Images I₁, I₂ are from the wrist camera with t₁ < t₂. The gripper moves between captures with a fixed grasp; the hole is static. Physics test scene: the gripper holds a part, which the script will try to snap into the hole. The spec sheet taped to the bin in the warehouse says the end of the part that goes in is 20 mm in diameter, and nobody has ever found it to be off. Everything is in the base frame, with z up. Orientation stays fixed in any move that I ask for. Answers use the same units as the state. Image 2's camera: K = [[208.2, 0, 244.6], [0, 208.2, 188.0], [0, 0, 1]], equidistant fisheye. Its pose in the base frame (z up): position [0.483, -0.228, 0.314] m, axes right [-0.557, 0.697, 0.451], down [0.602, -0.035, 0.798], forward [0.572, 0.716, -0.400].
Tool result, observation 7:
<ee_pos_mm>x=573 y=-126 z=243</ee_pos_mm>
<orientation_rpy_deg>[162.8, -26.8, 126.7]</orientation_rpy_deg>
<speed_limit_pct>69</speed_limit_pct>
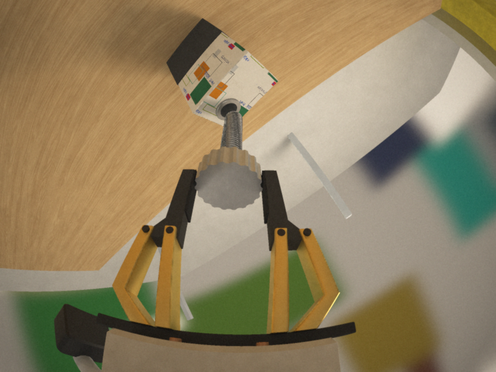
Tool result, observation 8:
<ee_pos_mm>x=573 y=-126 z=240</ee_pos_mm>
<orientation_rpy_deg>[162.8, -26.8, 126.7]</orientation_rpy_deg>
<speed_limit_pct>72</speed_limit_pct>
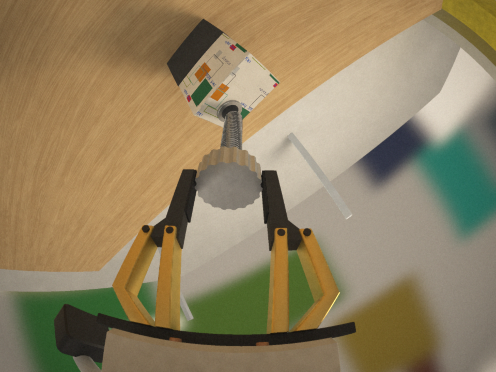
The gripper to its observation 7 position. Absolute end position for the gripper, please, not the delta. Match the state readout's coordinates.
x=573 y=-126 z=243

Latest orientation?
[162.8, -26.8, 126.7]
